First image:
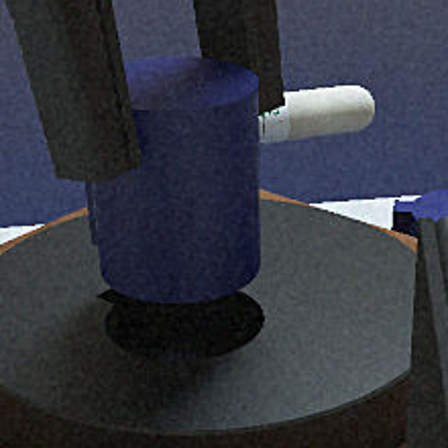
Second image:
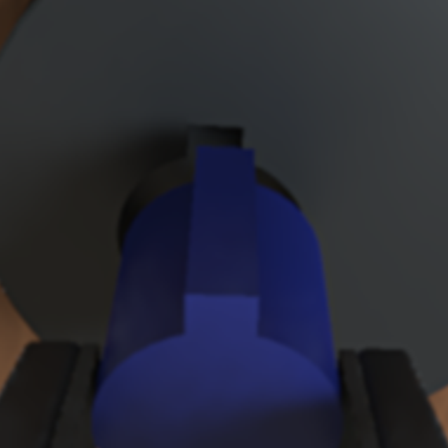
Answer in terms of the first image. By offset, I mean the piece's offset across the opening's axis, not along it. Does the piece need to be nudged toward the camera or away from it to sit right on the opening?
Toward it
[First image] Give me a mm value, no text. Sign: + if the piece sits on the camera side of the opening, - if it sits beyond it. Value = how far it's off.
-2.8
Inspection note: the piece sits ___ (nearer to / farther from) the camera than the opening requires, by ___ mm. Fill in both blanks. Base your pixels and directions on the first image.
Farther from, 2.8 mm
